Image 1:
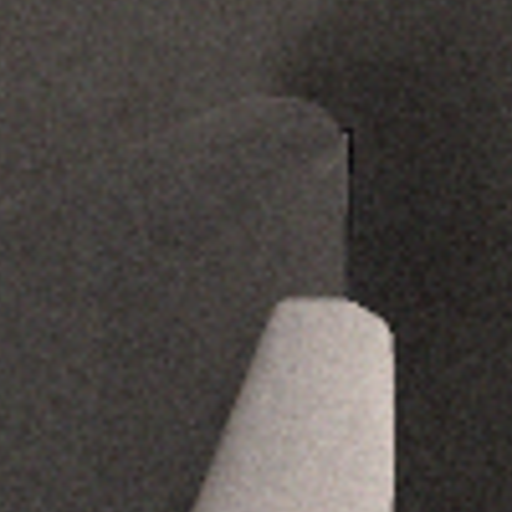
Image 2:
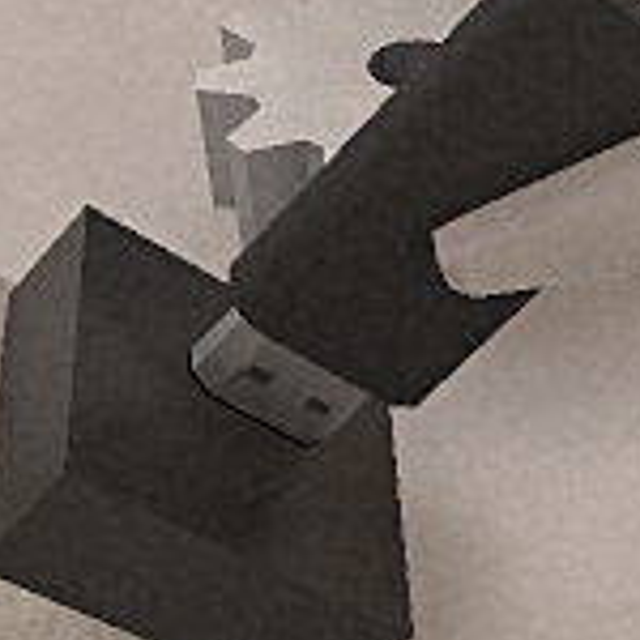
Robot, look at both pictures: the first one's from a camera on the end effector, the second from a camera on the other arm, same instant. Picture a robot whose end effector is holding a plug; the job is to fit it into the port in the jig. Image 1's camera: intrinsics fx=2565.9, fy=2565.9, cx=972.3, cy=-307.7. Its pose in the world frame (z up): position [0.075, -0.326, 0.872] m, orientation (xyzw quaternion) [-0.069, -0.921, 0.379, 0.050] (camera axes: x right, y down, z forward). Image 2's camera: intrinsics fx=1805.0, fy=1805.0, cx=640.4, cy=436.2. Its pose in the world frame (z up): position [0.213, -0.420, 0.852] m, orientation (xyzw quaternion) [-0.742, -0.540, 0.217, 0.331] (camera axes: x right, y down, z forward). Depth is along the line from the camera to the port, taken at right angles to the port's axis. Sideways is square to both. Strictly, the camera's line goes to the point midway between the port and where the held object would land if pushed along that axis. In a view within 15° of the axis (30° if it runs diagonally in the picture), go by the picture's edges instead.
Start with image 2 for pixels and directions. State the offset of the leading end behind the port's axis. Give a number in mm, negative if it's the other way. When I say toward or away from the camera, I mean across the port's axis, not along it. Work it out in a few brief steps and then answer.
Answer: Image 2: leading end at (259, 403), port at (256, 404)
Image 1: leading end at (306, 256), port at (306, 254)
Let g be the gap along the axis, d the offset away from image 2's camera, and s the offset downward in image 2
s ≈ 0.1 mm
In image 2 it looks 0.2 mm out along the axis: 0.85 g + 0.53 d = 0.2
In image 1 it looks 0.1 mm across the axis (down is positive): 0.93 d + 0.38 s = 0.1
Solving: g = 0.2 mm, d = 0.1 mm
So: 0.1

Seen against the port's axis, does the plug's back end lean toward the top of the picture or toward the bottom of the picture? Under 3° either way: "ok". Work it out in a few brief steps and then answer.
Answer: Leading end at (259, 403)
30 mm back along its center line: (485, 178)
If it were straight, that would be at (485, 177)
The difference has a component of 0.8 px toward the bottom of the picture
At about 12.65 px/mm, that's 0.8 / 12.65 = 0.1 mm
Its back end leans asin(0.1 / 30) = 0° that way
So: ok

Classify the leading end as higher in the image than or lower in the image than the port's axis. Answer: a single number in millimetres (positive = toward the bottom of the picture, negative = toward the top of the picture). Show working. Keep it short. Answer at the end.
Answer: Leading end at (259, 403), port at (256, 404)
Gap along the axis ≈ 0.2 mm
Pushed straight in, it lands at (257, 405)
Its miss has a component of 0.9 px toward the bottom of the picture
Scale that way ≈ 11.66 px/mm
Offset = 0.9 / 11.66 = 0.1 mm
So: 0.1
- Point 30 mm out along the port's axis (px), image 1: (157, 371)
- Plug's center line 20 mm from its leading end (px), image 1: (212, 328)
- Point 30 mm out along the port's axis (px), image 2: (483, 178)
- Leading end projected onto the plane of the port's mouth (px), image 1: (307, 256)
